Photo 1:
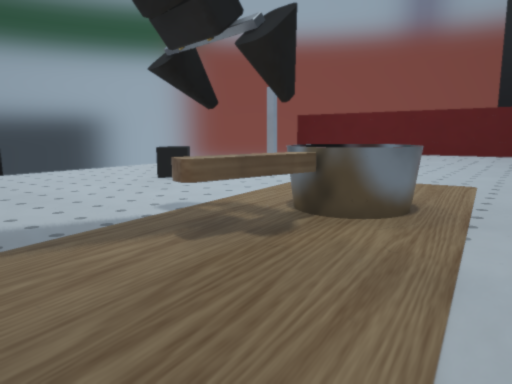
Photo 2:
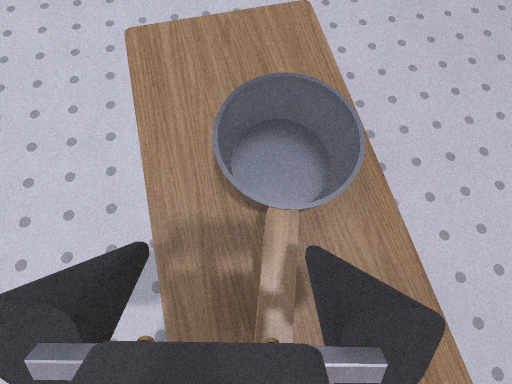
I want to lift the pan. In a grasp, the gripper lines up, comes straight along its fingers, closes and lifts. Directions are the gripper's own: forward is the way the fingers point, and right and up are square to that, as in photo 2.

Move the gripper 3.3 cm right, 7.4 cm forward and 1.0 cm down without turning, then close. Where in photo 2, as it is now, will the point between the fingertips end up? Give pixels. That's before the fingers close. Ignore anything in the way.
[278, 205]

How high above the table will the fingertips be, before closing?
2.4 cm

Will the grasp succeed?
Yes
